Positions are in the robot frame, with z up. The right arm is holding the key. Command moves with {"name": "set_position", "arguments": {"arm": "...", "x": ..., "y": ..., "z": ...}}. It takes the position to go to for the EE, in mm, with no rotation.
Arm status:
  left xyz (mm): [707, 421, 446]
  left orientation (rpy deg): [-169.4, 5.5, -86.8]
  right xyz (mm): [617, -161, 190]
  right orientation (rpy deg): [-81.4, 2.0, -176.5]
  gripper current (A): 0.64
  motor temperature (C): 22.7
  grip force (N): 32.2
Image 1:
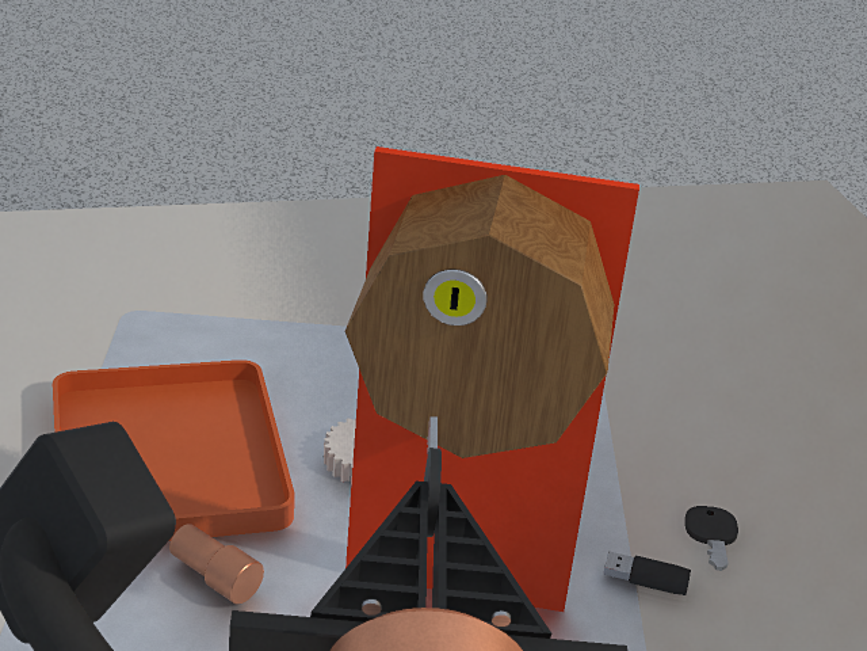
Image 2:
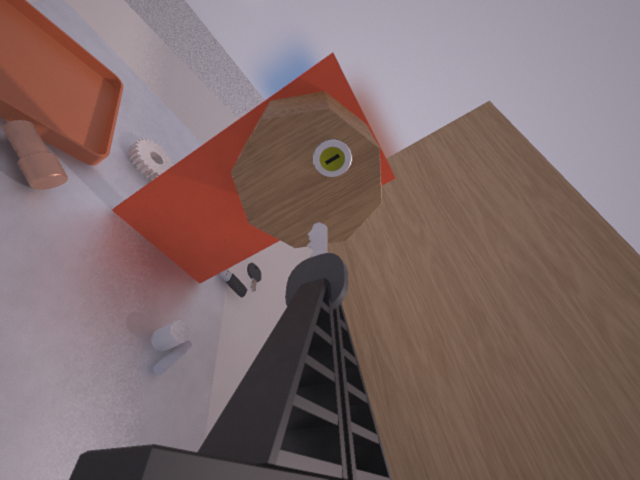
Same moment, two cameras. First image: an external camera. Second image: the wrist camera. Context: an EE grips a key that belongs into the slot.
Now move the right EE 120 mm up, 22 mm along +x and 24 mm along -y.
{"name": "set_position", "arguments": {"arm": "right", "x": 639, "y": -185, "z": 310}}
